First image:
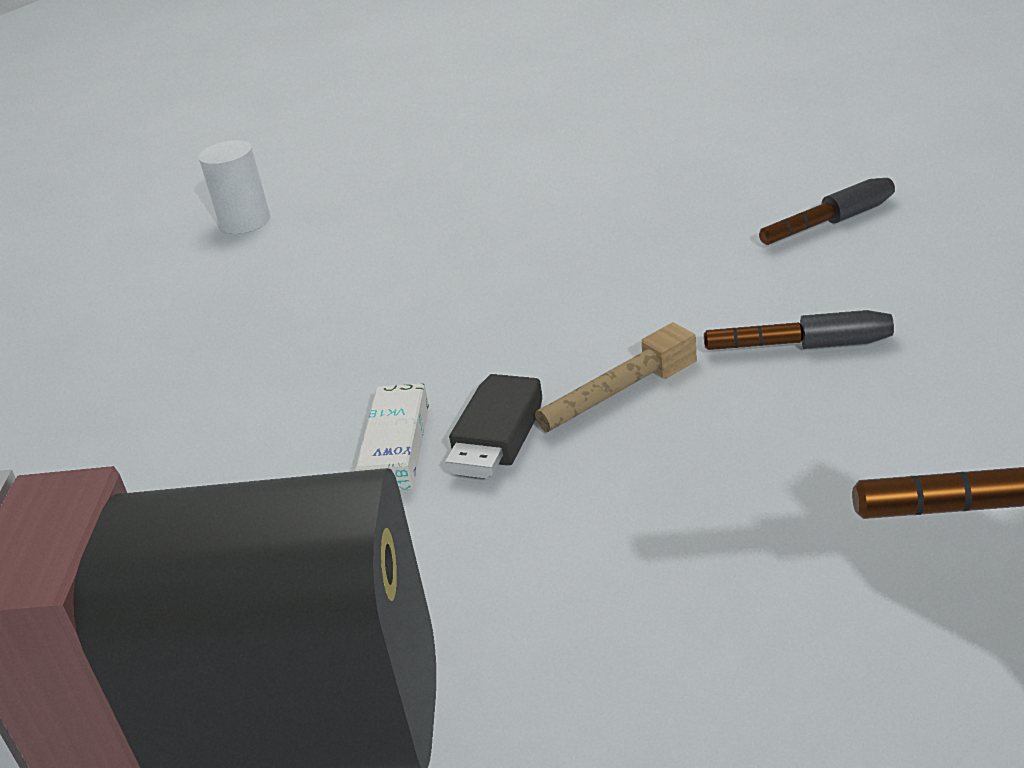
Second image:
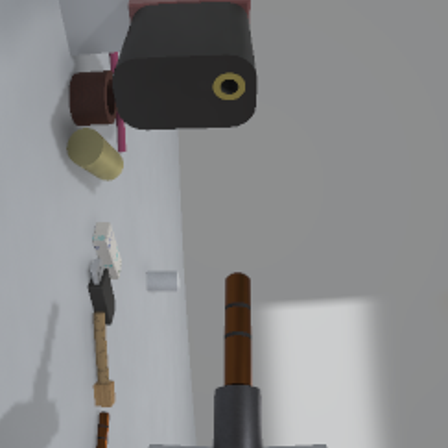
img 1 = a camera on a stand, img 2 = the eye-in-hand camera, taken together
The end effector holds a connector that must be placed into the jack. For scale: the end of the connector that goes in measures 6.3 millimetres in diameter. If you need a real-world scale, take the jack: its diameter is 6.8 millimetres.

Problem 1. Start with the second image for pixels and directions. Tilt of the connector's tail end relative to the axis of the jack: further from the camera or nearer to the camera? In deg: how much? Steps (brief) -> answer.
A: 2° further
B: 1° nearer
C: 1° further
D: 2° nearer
Leading end at (237, 276)
30 mm back along its center line: (237, 391)
If it were straight, that would be at (243, 390)
The difference has a component of 1.2 px further from the camera
At about 1.34 px/mm, that's 1.2 / 1.34 = 0.9 mm
Its tail end leans asin(0.9 / 30) = 2° that way, so its leading end points nearer to the camera
Answer: A
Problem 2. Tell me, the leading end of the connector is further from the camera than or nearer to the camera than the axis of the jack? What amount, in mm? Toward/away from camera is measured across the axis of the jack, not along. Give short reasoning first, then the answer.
The second image: leading end at (237, 276), jack at (229, 86)
The first image: leading end at (855, 499), jack at (388, 564)
Let g be the gap along the axis, d the offset away from the second image's camera, and s the offset to the right in the second image
s ≈ -0.3 mm
In the second image it looks 46.9 mm out along the axis: 0.56 g + 0.83 d = 46.9
In the first image it looks 75.6 mm out along the axis: 0.98 g + 0.14 d - 0.14 s = 75.6
Solving: g = 76.4 mm, d = 5.0 mm
Answer: further, 5.0 mm
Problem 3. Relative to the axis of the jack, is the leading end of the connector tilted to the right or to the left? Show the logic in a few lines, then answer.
Leading end at (237, 276)
30 mm back along its center line: (237, 391)
If it were straight, that would be at (243, 390)
The difference has a component of 5.9 px to the left
At about 4.54 px/mm, that's 5.9 / 4.54 = 1.3 mm
Its tail end leans asin(1.3 / 30) = 2° that way, so its leading end points to the right
Answer: right
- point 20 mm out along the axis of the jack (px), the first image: (510, 553)
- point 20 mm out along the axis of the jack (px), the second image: (230, 120)
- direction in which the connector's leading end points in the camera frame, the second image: [0.00, -0.74, 0.67]
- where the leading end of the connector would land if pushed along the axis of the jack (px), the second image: (229, 99)
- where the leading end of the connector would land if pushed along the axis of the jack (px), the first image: (392, 541)
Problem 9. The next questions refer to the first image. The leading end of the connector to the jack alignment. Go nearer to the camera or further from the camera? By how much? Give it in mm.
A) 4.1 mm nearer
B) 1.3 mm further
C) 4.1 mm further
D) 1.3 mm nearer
A
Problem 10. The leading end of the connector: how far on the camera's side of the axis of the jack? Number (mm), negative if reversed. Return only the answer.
-4.1
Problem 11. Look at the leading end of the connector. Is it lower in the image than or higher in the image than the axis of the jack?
higher
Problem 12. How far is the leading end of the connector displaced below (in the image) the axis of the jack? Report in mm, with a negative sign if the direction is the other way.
-3.7
